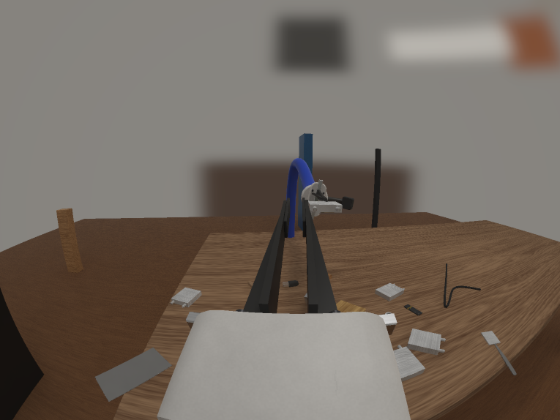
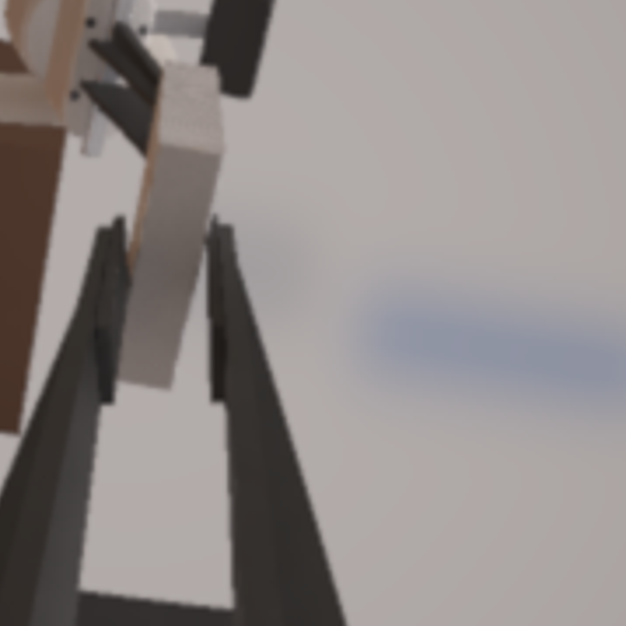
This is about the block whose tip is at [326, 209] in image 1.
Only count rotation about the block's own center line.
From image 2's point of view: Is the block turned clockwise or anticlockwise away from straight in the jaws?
Clockwise
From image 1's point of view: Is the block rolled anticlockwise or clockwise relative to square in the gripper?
Anticlockwise
